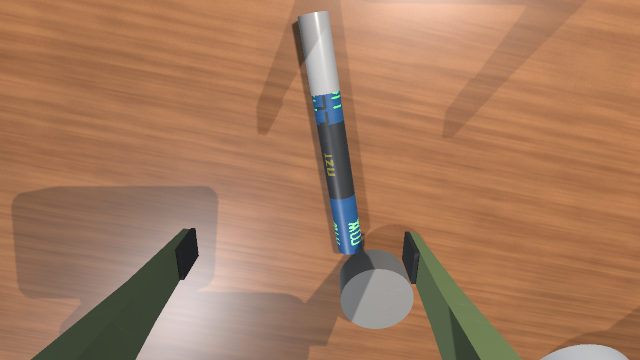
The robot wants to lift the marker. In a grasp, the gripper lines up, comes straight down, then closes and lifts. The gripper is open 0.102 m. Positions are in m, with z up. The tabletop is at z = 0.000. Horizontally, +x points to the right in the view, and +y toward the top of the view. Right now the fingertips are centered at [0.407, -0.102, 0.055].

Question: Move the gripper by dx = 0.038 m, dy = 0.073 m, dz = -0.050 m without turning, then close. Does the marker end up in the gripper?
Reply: Yes

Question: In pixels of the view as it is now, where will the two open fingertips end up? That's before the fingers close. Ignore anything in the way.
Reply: [280, 81] and [463, 84]

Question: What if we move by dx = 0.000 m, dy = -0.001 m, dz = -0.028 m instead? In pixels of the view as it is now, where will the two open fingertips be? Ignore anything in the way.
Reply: [213, 219] and [392, 222]

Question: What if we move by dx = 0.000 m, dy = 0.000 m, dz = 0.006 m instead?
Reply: [193, 247] and [405, 251]

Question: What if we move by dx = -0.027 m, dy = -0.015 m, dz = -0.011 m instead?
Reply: [158, 255] and [346, 258]

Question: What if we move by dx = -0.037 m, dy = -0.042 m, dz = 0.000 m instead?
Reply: [138, 309] and [328, 313]
